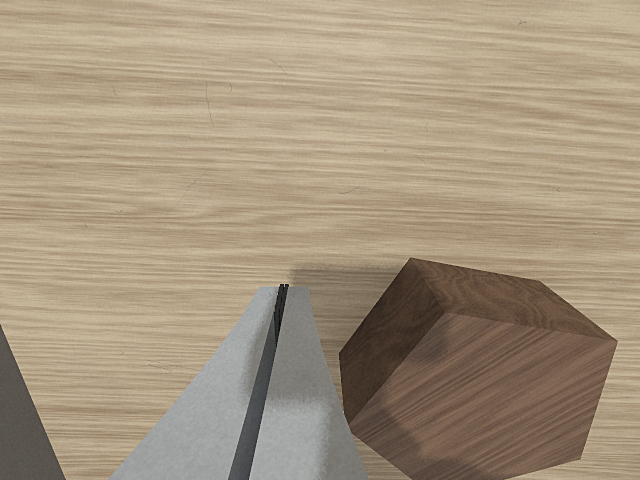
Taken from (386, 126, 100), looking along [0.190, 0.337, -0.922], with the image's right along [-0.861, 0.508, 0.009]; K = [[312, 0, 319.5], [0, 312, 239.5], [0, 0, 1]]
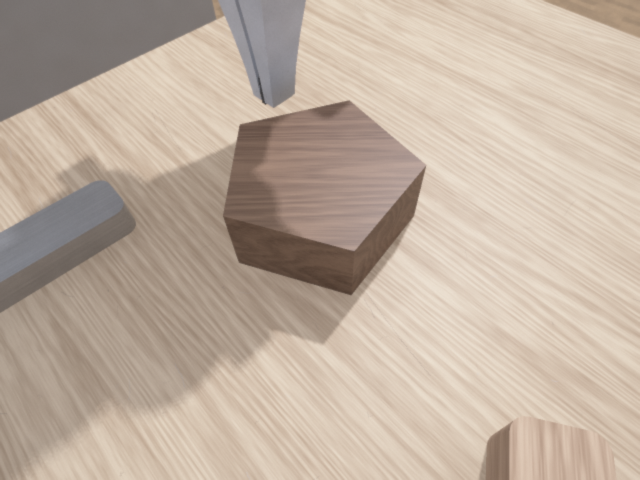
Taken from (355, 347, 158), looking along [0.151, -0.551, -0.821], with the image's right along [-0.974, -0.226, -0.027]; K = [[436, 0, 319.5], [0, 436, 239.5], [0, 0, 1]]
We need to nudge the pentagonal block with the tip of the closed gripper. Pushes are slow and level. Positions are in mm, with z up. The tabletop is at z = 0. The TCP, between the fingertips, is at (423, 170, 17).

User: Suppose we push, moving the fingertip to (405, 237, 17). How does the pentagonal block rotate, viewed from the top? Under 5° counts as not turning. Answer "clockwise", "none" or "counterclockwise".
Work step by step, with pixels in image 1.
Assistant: The push goes from (285, 304) to (423, 411).
In image 1, it goes mostly right.
The center of mass is at (460, 374).
The push's line passes below the center of mass.
Pushing right, below the center of mass, turns it counterclockwise.
Answer: counterclockwise
